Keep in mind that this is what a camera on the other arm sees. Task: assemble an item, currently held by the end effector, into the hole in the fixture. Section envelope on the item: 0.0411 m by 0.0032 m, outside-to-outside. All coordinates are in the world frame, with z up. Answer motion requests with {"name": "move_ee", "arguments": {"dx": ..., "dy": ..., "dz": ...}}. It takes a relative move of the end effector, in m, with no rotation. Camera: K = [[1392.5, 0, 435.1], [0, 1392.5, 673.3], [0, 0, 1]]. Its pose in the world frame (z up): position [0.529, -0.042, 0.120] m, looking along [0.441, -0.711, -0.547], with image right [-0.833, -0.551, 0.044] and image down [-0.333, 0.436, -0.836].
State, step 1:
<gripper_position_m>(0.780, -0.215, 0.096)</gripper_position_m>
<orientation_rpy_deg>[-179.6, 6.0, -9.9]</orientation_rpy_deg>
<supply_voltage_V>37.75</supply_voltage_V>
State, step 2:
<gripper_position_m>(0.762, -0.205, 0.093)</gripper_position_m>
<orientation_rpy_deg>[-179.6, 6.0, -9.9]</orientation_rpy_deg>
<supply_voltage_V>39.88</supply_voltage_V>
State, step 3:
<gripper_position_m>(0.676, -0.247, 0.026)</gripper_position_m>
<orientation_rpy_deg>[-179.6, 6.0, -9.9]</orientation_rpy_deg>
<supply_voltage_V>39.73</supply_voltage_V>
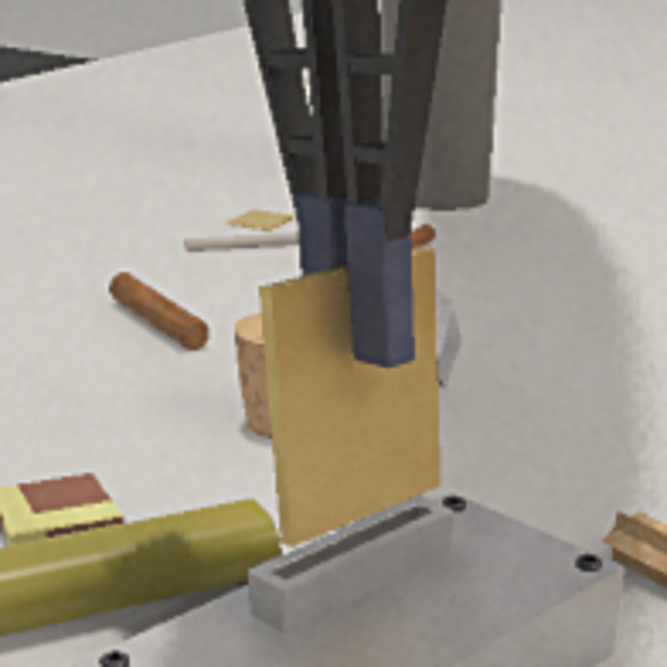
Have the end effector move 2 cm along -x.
{"name": "move_ee", "arguments": {"dx": -0.020, "dy": 0.000, "dz": 0.000}}

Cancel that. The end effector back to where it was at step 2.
{"name": "move_ee", "arguments": {"dx": 0.086, "dy": 0.042, "dz": 0.067}}

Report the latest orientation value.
[-179.6, 6.0, -9.9]
